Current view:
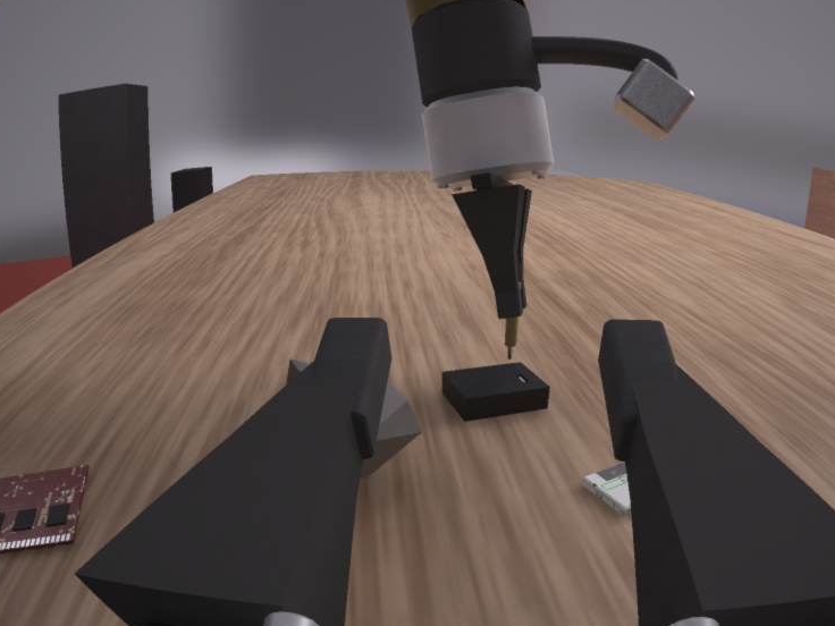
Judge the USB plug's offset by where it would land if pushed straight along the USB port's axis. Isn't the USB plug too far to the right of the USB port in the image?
No
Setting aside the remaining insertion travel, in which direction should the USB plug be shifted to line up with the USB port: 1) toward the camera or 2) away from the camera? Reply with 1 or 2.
1
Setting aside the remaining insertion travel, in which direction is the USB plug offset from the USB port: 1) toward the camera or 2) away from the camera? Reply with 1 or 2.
2
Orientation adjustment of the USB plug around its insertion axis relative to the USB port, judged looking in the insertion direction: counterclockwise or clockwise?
counterclockwise
